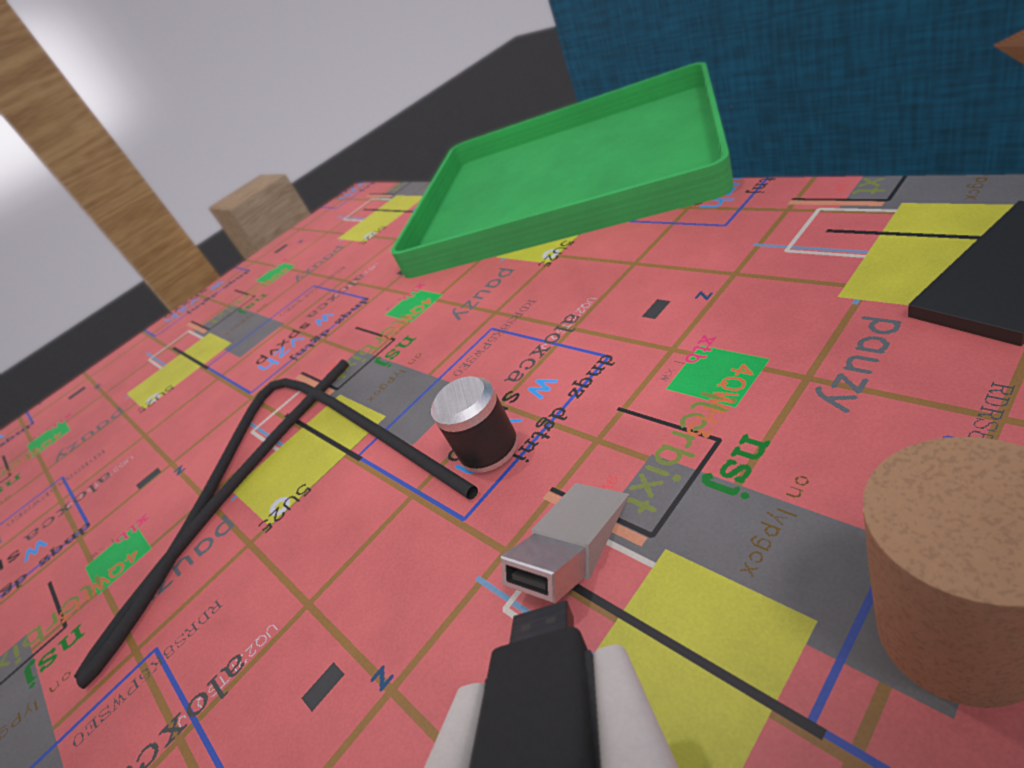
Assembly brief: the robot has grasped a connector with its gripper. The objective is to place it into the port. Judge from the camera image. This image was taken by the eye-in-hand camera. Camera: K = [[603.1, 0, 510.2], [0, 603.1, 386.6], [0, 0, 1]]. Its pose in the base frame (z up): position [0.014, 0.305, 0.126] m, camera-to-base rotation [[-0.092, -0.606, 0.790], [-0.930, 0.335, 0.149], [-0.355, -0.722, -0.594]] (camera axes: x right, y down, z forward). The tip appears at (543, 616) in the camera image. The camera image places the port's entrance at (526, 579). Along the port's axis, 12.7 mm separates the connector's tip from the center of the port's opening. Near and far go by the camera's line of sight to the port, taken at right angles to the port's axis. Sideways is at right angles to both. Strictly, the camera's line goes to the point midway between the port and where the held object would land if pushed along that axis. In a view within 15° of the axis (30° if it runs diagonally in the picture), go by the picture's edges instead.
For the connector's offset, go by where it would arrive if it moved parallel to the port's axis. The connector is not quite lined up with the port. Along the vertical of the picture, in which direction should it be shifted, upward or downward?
Upward
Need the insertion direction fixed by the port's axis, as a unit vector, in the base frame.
[0.68, -0.50, -0.54]
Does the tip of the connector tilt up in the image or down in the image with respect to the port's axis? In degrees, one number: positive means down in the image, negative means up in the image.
-22
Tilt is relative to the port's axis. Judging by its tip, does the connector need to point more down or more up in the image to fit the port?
down
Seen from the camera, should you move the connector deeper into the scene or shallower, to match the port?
Deeper
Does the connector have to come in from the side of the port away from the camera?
No
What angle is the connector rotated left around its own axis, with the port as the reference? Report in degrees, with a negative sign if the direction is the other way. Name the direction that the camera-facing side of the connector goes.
+19
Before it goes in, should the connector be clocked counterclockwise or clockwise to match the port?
clockwise
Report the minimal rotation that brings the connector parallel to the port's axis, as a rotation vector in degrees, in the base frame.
[-13, 10, -26]
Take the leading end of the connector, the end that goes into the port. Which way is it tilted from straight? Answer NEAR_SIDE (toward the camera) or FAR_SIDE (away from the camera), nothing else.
FAR_SIDE
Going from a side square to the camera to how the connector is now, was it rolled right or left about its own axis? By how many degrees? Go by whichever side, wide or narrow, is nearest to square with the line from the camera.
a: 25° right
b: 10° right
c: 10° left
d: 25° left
d
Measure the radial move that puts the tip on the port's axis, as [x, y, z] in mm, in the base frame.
[7.0, 11.2, -1.5]
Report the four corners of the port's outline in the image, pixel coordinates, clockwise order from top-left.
(505, 564), (547, 577), (548, 596), (506, 581)
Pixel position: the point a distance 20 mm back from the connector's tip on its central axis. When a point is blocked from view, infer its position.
(538, 684)
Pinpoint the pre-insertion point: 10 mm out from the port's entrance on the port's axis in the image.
(501, 599)
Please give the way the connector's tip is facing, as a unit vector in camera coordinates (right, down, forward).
[0.10, -0.22, 0.97]
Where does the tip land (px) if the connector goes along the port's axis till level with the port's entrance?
(574, 588)
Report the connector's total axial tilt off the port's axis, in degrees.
31
